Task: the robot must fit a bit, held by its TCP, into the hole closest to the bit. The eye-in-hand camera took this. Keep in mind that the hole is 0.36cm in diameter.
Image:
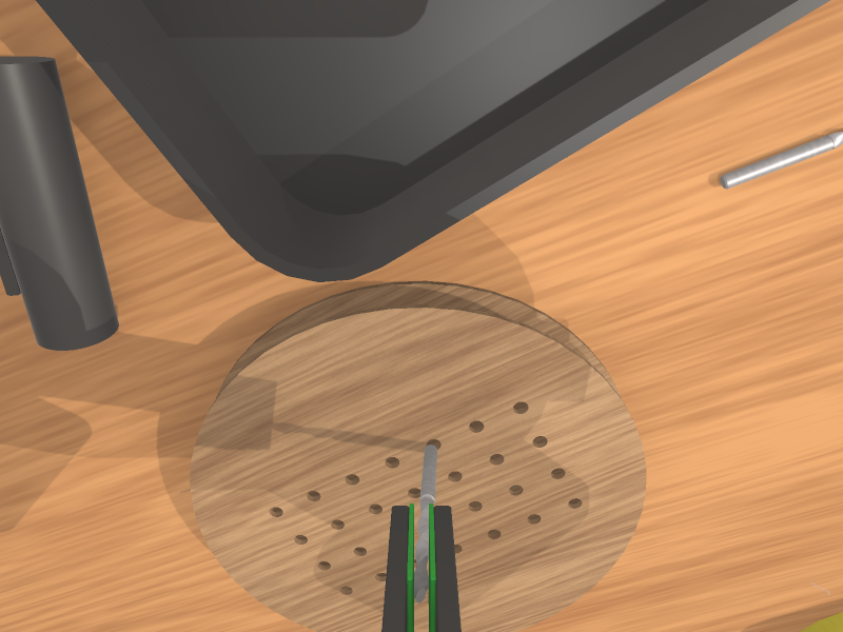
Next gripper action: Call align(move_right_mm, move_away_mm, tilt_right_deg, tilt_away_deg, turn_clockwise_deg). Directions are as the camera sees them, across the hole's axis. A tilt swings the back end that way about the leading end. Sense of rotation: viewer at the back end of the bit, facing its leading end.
align(0.7, -0.9, 3, 12, 0)
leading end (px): [430, 449]
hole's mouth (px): [433, 444]
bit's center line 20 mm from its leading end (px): [427, 496]
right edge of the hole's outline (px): [441, 444]
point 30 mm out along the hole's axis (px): [437, 544]
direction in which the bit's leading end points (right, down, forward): [0.05, -0.27, 0.96]
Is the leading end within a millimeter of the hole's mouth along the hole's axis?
yes
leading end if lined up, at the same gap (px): [433, 446]
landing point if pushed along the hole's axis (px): [430, 447]
